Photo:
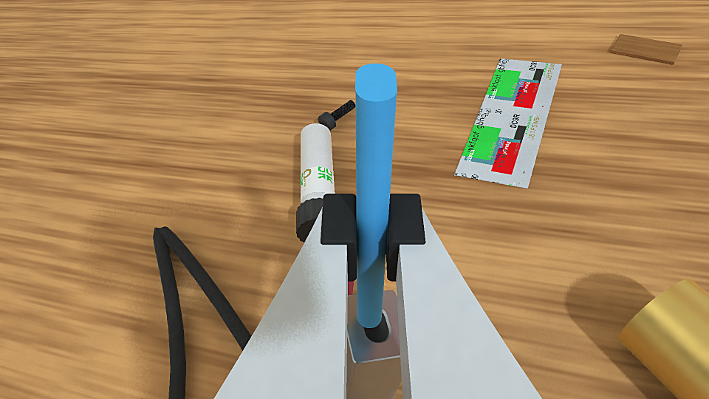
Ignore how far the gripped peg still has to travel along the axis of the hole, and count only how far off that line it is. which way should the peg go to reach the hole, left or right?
right
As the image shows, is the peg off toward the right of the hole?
No
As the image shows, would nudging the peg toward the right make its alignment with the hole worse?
No
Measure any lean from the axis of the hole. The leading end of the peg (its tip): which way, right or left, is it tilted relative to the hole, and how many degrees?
Right, 6°
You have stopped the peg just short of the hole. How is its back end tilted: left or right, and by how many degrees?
Left, 6°
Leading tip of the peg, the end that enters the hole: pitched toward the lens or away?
Away
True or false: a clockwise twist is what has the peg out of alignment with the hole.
True
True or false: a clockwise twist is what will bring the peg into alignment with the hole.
False
